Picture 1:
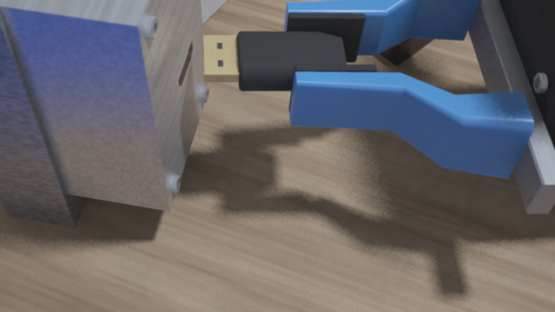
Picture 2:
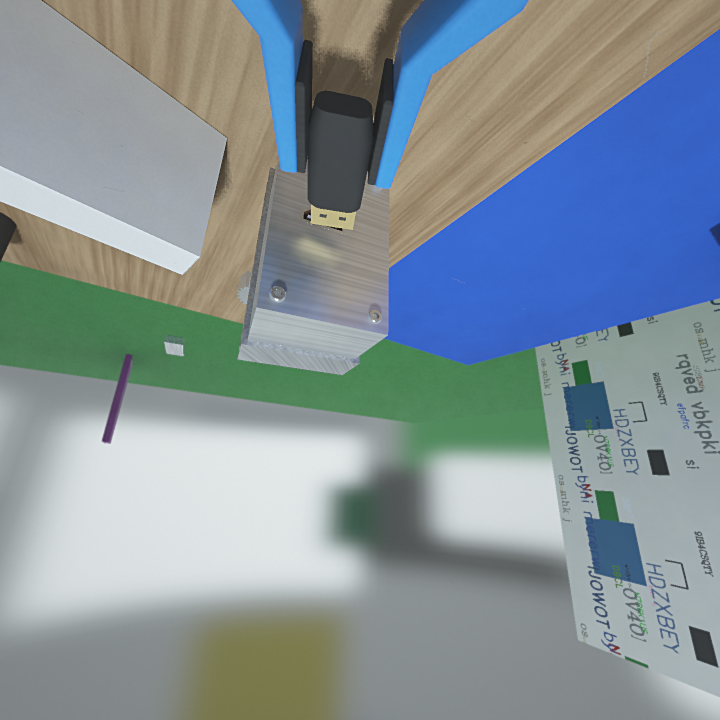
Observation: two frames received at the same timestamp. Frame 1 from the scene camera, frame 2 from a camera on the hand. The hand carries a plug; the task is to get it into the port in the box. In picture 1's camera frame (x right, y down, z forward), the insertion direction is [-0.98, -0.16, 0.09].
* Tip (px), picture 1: (203, 60)
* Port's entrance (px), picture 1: (185, 65)
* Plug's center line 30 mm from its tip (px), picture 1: (319, 61)
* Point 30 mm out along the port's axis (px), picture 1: (299, 82)
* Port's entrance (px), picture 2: (323, 219)
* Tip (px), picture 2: (332, 222)
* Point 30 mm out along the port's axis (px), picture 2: (357, 146)
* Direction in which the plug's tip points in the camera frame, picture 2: [-0.16, 0.36, 0.92]
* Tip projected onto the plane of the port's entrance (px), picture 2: (327, 232)
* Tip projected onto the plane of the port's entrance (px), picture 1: (182, 57)
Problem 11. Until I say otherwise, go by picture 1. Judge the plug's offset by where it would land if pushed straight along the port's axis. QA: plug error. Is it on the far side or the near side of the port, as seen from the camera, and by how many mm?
Near side, 4.6 mm
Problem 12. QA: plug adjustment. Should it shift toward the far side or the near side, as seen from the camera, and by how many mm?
Far side, 4.6 mm
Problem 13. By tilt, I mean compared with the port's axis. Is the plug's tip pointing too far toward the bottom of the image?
Yes
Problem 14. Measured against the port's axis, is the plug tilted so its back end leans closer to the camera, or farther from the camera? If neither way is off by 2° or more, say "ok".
Farther
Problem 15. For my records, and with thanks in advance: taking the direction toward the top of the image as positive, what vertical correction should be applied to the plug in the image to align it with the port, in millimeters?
-1.9 mm
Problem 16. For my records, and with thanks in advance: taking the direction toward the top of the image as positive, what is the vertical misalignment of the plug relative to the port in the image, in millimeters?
+1.9 mm
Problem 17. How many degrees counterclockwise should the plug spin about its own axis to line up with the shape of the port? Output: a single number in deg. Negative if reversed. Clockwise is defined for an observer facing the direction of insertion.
2
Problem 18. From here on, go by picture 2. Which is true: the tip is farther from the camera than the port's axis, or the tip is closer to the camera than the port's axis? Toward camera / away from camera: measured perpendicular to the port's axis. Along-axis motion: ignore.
Closer
